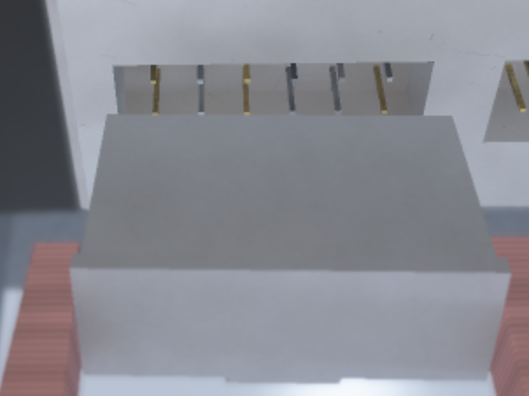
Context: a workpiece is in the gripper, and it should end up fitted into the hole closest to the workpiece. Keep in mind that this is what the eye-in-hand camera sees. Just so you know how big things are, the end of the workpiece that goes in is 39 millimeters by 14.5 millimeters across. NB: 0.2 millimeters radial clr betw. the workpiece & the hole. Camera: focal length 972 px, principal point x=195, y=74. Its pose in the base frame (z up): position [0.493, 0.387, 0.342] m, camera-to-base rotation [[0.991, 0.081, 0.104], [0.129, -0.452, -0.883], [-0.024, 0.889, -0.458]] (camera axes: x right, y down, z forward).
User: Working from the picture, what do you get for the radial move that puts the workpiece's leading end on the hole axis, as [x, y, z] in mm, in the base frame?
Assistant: [0.4, -2.3, 0.8]
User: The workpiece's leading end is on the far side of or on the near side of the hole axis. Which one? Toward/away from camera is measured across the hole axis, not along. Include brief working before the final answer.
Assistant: Leading end at x=276, y=163, hole at x=270, y=105
Gap along the axis ≈ 11.7 mm
Pushed straight in, it lands at x=271, y=92
Its miss has a component of 13.3 px to the near side
Scale that way ≈ 5.48 px/mm
Offset = 13.3 / 5.48 = 2.4 mm
So: Near side
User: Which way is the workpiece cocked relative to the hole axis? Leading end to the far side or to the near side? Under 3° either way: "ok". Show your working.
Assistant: Leading end at x=276, y=163
20 mm back along its center line: x=283, y=288
If it were straight, that would be at x=287, y=312
The difference has a component of 20.4 px to the near side
At about 5.44 px/mm, that's 20.4 / 5.44 = 3.7 mm
Its rear end leans asin(3.7 / 20) = 11° that way, so its leading end points to the far side
So: Far side
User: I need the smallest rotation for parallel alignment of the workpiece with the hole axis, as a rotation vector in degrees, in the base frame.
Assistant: [10, 3, -1]
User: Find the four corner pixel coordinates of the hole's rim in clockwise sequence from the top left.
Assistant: x=112, y=65, x=434, y=61, x=417, y=143, x=121, y=146
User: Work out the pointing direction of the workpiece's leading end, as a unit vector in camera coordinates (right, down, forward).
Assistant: [0.03, -0.55, 0.83]
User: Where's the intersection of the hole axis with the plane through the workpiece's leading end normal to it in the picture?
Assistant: x=275, y=176
